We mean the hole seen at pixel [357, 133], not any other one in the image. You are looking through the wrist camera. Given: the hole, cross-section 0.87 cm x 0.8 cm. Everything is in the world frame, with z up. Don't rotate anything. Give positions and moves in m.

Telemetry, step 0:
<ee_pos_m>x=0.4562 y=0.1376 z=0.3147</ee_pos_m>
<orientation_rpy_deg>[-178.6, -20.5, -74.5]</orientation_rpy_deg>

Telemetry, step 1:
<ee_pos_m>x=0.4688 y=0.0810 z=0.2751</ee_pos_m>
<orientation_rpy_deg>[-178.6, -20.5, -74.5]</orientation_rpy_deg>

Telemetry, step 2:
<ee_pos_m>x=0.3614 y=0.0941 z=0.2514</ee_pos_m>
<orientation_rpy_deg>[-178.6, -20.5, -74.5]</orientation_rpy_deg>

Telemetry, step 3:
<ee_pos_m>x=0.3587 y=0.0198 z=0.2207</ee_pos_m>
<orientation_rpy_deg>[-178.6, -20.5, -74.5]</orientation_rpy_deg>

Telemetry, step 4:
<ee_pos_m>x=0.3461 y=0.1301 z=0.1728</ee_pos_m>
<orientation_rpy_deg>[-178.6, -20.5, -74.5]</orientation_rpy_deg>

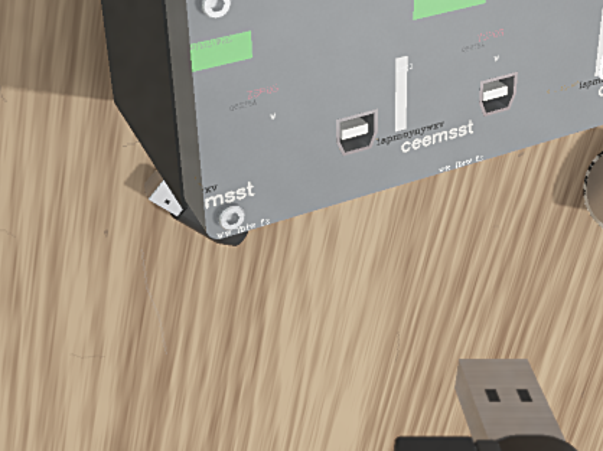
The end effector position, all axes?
x=0.3461 y=0.1301 z=0.1728

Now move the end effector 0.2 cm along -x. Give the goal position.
x=0.3441 y=0.1301 z=0.1728

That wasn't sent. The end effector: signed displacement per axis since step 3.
x=-0.0126 y=0.1103 z=-0.0479
